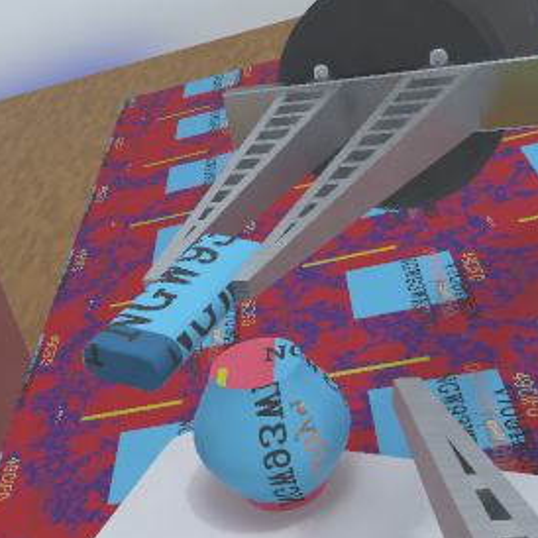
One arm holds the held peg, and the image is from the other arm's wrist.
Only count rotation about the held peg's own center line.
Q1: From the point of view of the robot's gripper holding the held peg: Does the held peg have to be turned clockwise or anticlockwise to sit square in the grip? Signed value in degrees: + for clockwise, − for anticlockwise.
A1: 11.3
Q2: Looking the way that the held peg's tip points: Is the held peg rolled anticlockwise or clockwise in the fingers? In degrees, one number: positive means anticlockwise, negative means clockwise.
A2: 11.3
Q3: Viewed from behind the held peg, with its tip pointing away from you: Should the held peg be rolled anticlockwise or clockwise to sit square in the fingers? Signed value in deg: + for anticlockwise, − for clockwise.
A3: -11.3
